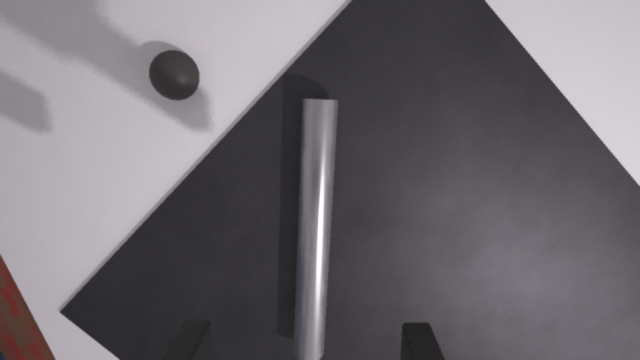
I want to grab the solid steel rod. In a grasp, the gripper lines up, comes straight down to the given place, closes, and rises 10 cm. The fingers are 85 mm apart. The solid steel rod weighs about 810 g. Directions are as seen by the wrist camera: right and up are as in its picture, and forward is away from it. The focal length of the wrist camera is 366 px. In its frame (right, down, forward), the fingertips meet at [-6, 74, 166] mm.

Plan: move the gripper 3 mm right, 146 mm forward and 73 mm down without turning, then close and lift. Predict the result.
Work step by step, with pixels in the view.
Open fingertips: [266, 351] and [366, 352]
Their height above the table: 11 mm
Way in: clear.
The fingers overlap it by 15 mm from their tips.
Width at the pads: 25 mm
Once gripped, the pads press on it head-on.
Weight: about 810 g
Center of mass: [314, 236], 102 mm horizontally from the middle of where it's gripped
That's more twist than the pads can resist.
Answer: It swings in the fingers, since they grip too far from its center of mass.

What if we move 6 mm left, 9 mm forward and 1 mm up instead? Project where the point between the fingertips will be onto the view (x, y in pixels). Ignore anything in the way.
[294, 333]

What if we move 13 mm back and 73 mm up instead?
[305, 181]

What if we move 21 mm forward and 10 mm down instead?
[307, 343]

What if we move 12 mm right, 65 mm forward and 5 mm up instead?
[329, 288]
